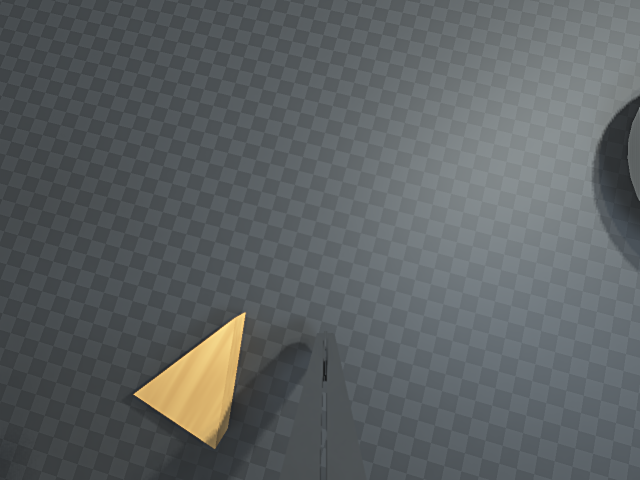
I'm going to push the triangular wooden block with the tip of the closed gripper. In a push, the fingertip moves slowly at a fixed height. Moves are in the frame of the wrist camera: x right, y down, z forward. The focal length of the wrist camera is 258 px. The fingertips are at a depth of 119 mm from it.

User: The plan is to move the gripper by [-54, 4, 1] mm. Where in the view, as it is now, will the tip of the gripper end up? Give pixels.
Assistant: [209, 348]

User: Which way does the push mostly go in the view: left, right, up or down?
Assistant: left

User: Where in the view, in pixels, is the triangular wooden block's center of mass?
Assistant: [202, 378]

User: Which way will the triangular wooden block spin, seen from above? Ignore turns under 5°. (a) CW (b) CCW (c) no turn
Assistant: b

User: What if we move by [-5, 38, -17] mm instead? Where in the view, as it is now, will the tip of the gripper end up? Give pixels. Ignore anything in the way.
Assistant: [313, 454]

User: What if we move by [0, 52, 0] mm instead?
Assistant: [325, 452]

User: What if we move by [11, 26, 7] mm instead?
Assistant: [348, 387]
